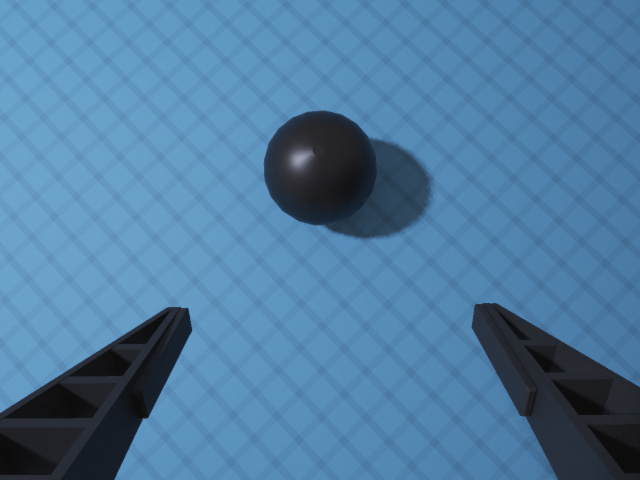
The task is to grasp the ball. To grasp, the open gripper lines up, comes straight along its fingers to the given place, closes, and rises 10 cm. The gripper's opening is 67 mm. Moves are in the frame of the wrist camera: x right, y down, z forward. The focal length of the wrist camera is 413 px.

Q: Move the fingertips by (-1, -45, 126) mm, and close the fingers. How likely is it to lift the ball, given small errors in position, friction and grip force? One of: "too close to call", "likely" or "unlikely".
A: likely

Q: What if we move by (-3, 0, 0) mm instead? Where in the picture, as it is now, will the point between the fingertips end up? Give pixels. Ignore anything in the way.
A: (319, 316)

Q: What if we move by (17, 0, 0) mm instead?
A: (401, 316)

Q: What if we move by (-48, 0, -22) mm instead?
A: (75, 339)

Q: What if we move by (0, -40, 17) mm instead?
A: (329, 161)
